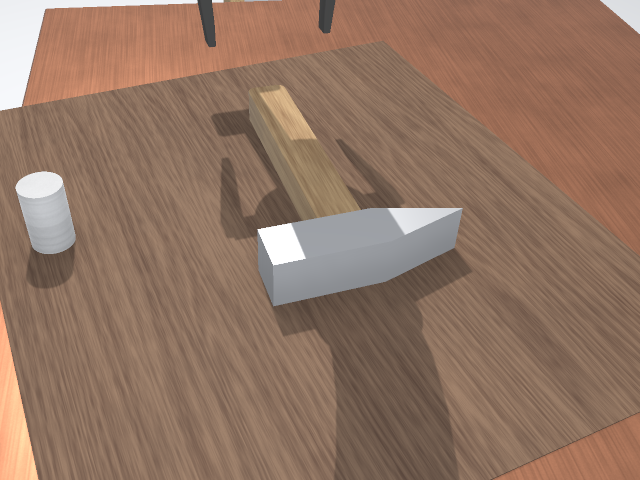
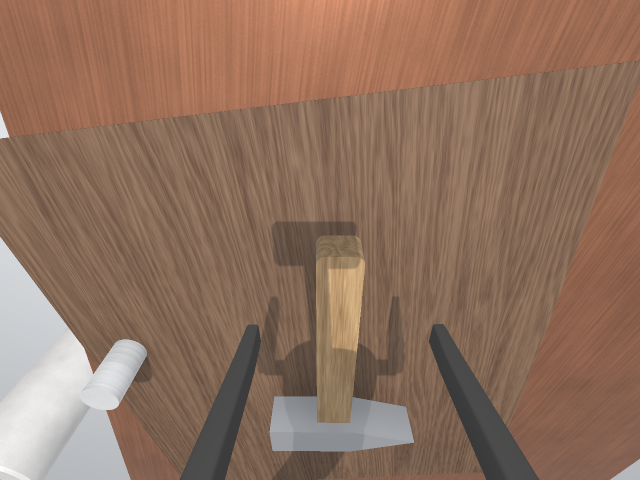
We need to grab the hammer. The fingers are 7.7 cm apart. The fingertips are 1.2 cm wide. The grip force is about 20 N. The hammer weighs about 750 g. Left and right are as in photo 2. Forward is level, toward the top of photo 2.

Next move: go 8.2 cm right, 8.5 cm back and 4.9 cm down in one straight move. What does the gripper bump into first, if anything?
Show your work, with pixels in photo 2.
Path of the gripper's tip: (345, 333) to (448, 362)
Height above the table: 6.8 cm to 1.8 cm
Nothing is in the way.
Answer: Nothing
